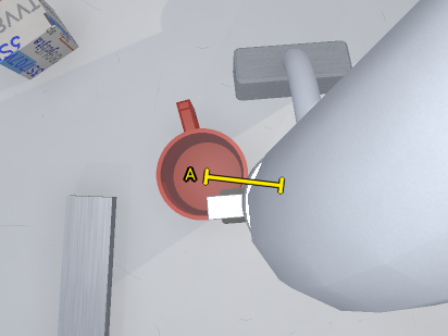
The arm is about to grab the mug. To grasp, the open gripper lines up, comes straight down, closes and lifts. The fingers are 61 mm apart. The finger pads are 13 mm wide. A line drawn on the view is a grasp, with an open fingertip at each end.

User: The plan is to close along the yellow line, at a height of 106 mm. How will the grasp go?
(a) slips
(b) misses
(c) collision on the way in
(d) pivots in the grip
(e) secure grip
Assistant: b
